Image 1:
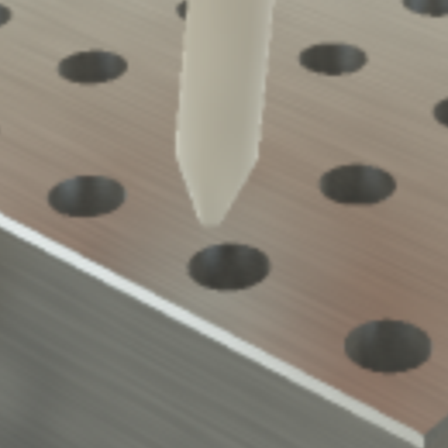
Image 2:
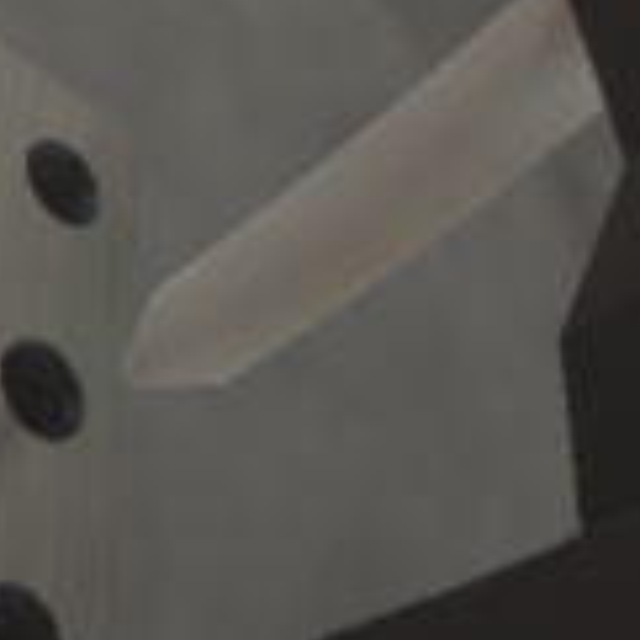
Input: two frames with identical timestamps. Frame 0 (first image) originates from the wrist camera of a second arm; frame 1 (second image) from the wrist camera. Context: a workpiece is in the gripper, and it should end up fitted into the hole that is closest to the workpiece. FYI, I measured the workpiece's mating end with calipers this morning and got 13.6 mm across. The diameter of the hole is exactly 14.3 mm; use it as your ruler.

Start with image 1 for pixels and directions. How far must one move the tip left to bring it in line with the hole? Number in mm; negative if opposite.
-3
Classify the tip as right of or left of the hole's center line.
left
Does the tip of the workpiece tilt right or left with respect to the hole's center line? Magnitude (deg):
left, 6°
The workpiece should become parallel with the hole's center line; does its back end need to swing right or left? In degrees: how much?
left, 6°
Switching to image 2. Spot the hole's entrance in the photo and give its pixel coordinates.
(42, 389)
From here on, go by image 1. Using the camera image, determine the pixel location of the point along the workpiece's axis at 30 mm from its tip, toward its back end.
(225, 53)
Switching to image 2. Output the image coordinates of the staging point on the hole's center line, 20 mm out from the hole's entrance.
(164, 331)
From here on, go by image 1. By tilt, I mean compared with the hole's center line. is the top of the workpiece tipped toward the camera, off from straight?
no
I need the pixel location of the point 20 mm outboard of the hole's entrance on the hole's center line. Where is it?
(227, 165)
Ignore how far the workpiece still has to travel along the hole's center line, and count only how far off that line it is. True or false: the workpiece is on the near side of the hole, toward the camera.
True
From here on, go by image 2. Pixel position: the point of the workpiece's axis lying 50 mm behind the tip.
(430, 160)
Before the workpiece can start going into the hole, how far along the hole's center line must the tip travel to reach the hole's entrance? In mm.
11 mm
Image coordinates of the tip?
(130, 375)
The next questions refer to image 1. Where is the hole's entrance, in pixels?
(229, 266)
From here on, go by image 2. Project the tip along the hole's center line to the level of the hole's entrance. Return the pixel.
(66, 404)
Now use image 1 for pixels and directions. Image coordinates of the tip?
(210, 221)
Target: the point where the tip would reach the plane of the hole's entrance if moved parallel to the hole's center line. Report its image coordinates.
(211, 276)
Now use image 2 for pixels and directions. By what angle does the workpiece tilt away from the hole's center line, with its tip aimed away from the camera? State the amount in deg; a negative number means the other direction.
7
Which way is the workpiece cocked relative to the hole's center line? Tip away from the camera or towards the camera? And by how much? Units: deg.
away, 7°
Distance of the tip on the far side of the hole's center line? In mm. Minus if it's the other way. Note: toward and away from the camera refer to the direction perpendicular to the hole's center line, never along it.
3
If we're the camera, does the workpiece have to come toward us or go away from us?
toward us
